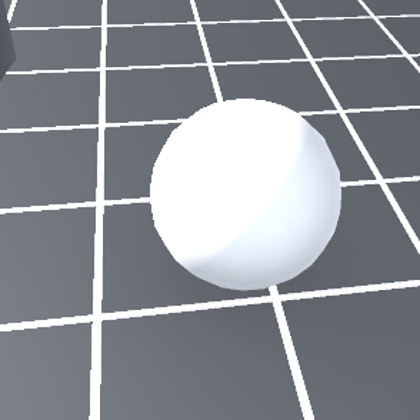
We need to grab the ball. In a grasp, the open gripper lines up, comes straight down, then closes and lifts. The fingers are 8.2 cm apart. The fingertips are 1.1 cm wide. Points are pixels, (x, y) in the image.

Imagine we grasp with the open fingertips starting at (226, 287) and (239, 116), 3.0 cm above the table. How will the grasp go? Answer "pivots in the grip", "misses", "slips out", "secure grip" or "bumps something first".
secure grip
